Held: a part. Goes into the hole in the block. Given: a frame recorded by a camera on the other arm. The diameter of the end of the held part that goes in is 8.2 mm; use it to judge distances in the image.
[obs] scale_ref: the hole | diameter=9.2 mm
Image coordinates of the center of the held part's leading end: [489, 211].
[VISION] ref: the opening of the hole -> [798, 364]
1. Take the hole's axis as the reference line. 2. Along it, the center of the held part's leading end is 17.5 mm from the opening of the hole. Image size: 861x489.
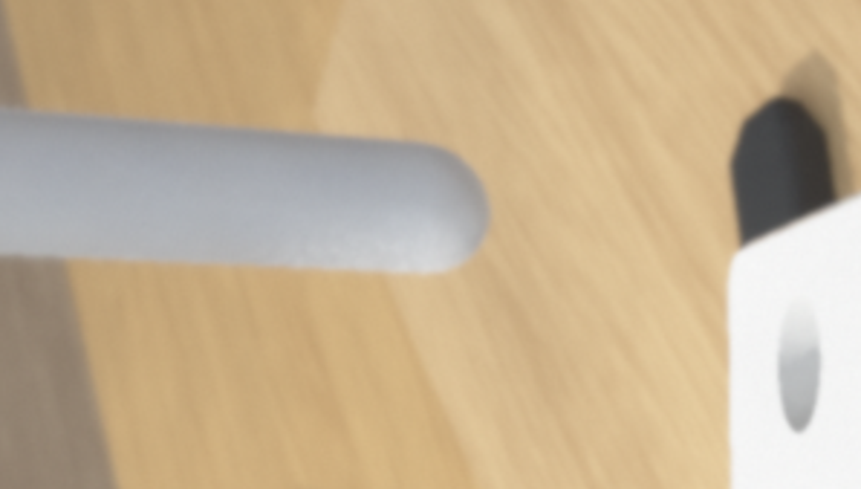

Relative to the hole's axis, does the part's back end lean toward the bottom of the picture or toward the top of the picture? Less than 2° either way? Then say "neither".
neither

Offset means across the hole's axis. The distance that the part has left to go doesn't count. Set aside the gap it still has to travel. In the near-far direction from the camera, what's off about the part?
It's too far from the camera.

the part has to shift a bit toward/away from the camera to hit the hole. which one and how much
toward, 11 mm
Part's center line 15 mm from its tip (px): [226, 195]
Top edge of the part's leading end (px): [488, 182]
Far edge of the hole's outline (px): [777, 360]
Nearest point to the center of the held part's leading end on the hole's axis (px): [517, 352]
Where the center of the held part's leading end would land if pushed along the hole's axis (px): [752, 233]
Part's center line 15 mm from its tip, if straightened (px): [226, 189]
